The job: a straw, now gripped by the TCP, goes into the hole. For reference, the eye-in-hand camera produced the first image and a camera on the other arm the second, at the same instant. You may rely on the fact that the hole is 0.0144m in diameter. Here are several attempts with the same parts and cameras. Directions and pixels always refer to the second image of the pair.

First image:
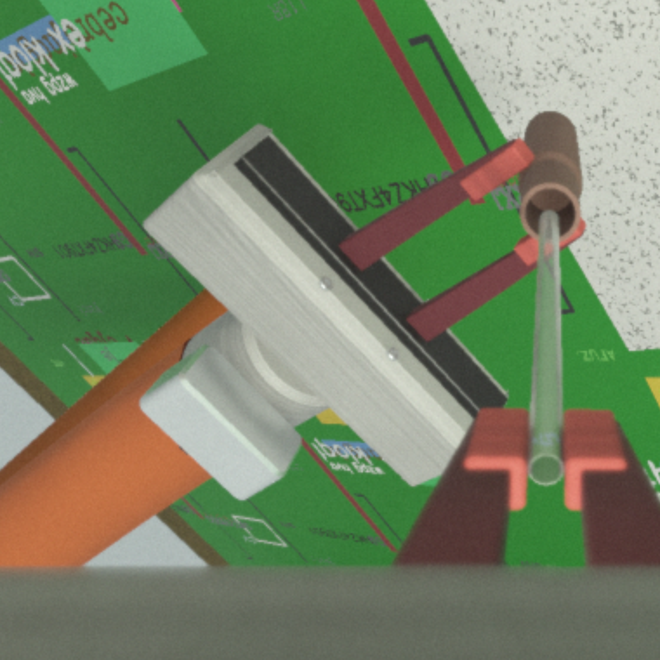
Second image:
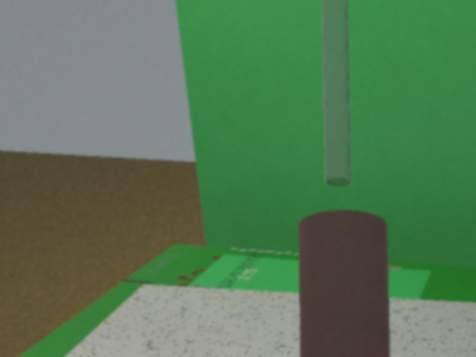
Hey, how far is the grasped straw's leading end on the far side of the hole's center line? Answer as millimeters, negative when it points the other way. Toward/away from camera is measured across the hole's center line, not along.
0.2
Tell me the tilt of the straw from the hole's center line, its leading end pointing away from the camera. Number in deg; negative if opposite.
0
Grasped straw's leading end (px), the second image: (338, 182)

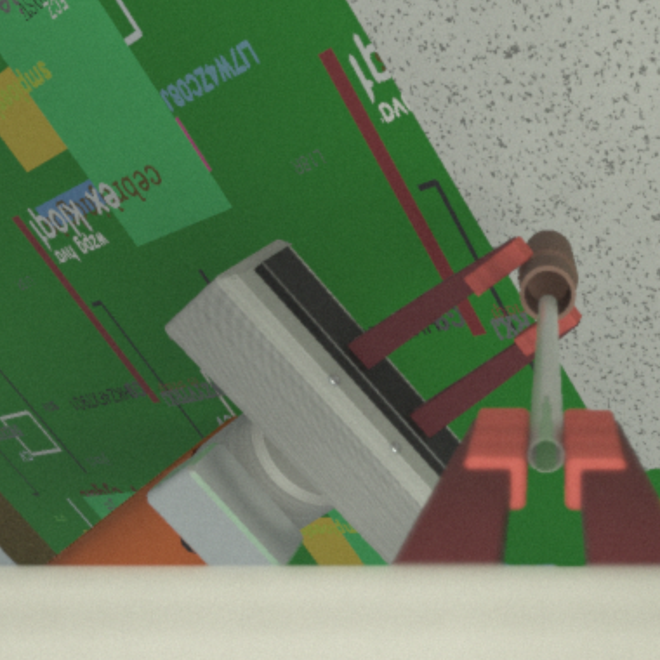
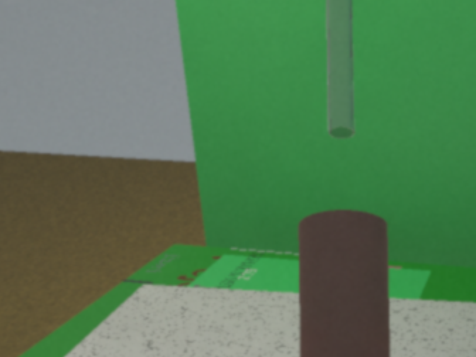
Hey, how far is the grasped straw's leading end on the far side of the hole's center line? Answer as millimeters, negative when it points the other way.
0.0
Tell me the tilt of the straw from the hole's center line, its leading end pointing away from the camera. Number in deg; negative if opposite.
0
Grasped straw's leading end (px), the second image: (341, 132)

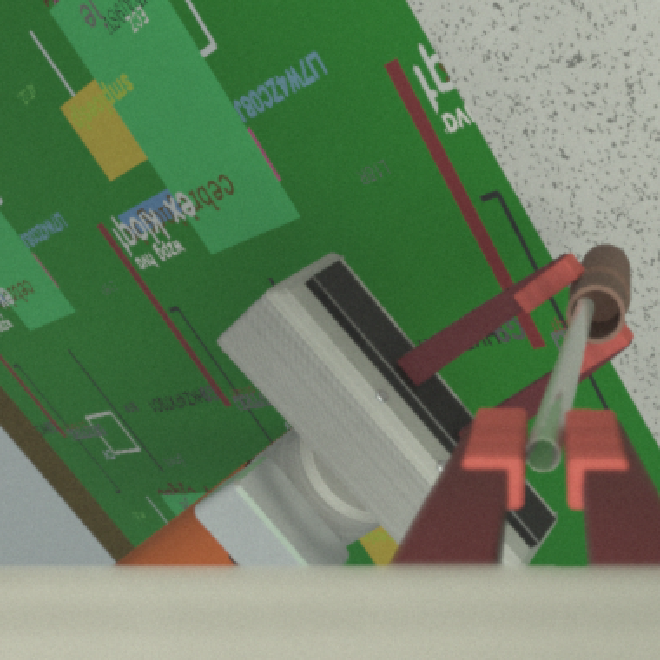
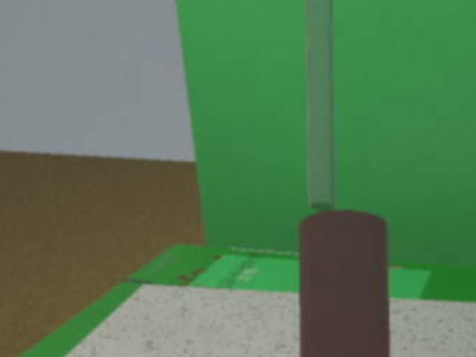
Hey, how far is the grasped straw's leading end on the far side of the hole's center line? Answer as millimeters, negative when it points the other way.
-0.6
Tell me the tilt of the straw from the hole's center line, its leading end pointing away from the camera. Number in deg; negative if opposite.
0
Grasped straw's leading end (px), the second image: (322, 207)
